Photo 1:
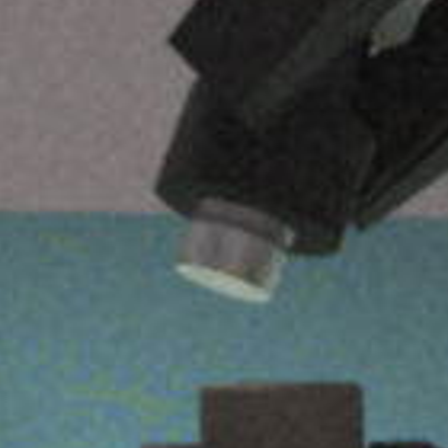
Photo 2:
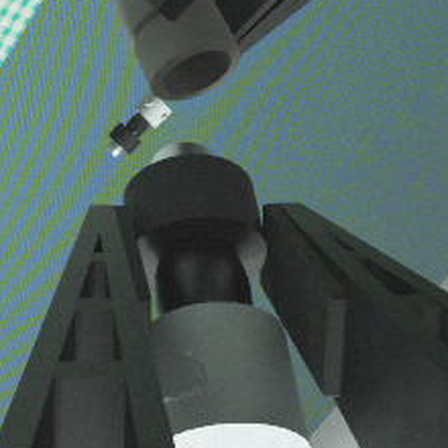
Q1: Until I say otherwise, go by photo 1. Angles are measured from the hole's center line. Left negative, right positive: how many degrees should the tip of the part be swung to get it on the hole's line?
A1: 20°
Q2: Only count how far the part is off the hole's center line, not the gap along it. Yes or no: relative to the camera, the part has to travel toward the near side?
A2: Yes
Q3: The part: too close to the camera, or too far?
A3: Too far
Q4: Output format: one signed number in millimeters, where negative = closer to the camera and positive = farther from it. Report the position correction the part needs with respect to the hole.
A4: -9
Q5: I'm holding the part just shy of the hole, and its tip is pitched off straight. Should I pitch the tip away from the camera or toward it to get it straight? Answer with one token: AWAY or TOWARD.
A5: AWAY
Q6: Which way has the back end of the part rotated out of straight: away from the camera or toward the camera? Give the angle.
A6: Away from the camera, 9°
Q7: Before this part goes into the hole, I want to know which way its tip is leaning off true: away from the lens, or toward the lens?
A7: Toward the lens
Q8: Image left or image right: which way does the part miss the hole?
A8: Image left
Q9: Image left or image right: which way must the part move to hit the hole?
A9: Image right
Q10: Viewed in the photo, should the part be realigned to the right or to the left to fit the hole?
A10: Right
